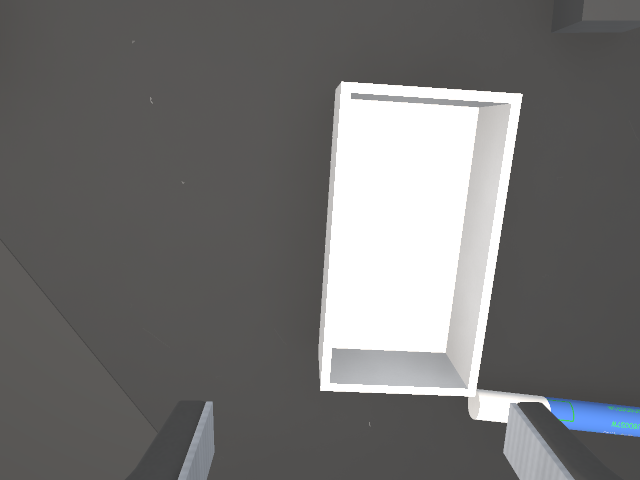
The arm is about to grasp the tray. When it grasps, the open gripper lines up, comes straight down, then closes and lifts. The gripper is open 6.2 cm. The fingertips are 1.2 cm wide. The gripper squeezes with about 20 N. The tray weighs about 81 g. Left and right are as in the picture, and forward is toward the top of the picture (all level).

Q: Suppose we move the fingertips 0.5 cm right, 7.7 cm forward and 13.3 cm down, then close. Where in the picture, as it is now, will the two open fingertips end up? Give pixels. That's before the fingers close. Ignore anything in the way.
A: (273, 92) and (410, 96)

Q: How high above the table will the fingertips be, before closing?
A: 1.5 cm

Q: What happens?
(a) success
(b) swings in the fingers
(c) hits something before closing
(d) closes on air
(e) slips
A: c

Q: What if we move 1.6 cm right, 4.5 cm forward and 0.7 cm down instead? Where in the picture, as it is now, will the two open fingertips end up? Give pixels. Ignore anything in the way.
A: (287, 210) and (587, 216)

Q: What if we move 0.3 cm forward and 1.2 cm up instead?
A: (200, 454) and (534, 454)

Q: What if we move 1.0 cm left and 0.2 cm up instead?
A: (161, 435) and (462, 435)

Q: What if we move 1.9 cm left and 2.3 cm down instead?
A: (158, 371) and (397, 372)

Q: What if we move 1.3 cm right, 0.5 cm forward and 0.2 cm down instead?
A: (276, 400) and (565, 401)

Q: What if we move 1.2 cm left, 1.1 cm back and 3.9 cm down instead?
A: (201, 375) and (408, 377)

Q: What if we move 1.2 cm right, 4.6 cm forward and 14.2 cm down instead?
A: (291, 158) and (417, 161)

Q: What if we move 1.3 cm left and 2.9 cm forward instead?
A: (135, 296) and (452, 300)
